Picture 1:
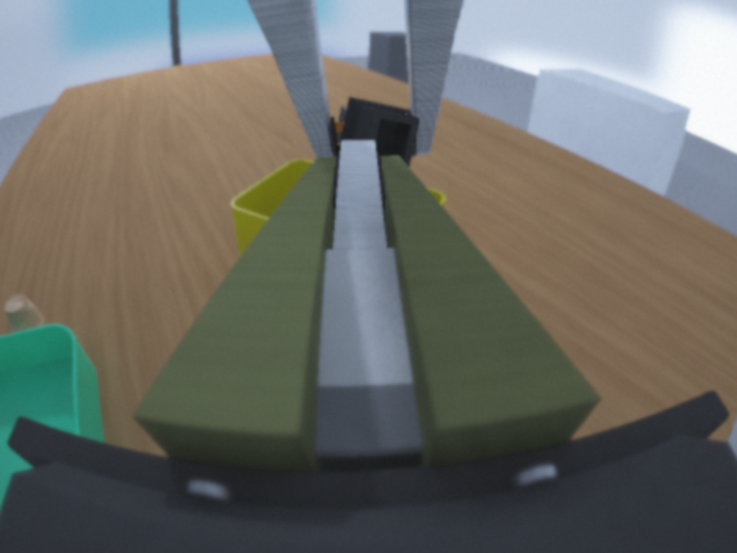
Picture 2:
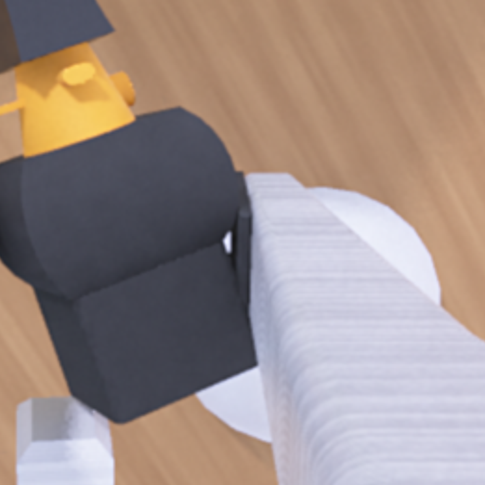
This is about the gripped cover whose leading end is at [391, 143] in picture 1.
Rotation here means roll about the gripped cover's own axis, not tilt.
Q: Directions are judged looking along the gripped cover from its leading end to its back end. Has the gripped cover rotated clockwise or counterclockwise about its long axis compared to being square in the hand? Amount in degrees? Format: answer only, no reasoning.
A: Clockwise, 19 deg
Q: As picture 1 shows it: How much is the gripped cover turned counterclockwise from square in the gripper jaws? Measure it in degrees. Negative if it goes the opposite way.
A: -19
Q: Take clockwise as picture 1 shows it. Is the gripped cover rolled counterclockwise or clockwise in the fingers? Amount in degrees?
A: Clockwise, 19 deg
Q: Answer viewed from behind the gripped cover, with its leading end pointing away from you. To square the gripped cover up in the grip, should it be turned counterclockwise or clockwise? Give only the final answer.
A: Clockwise
